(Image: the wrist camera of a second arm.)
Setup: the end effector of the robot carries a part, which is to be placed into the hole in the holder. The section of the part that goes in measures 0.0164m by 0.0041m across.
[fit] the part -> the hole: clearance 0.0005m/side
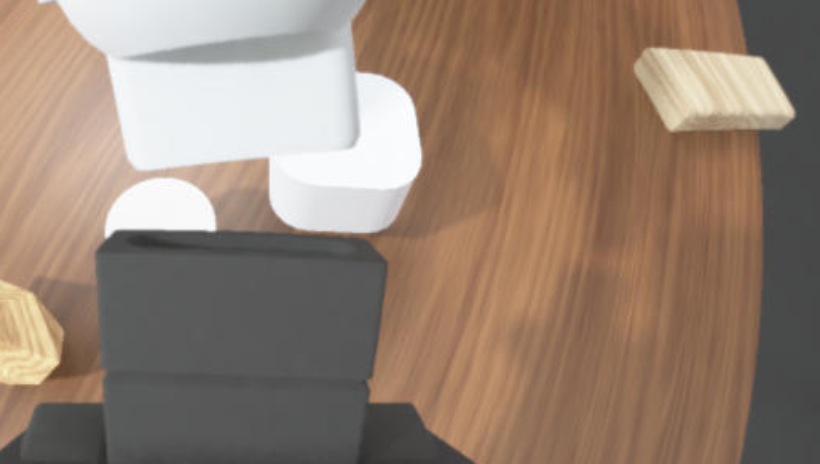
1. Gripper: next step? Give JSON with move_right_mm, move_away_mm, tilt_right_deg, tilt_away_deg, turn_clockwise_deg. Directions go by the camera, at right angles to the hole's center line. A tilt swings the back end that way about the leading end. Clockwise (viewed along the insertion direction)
{"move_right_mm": 0.1, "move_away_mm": 1.7, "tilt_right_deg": 9, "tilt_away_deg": 7, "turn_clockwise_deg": -7}

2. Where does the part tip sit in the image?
[243, 153]

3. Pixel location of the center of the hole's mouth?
[241, 242]

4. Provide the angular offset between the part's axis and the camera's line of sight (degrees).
79°

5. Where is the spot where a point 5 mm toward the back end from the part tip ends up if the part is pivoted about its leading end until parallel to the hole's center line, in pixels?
[245, 83]

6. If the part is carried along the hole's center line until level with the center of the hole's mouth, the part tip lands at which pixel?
[240, 247]
